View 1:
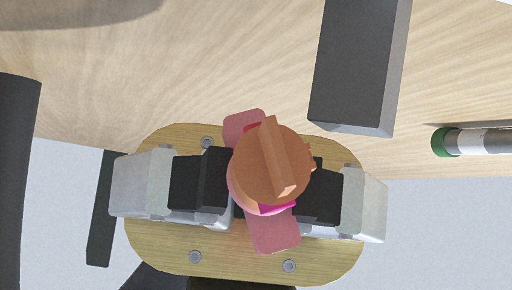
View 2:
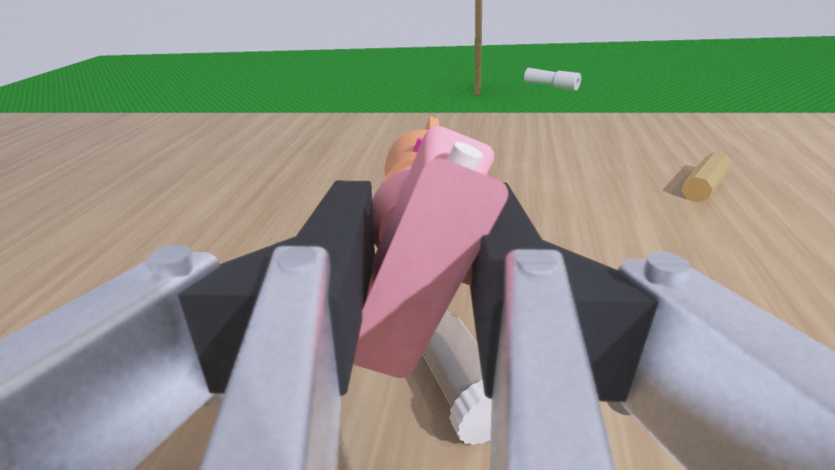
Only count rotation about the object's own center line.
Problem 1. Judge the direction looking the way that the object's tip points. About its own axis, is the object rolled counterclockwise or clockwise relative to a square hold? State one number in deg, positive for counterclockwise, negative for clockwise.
-22
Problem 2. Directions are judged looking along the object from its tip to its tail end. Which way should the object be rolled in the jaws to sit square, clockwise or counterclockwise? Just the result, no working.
Clockwise
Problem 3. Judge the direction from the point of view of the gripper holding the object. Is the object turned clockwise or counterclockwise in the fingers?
Clockwise
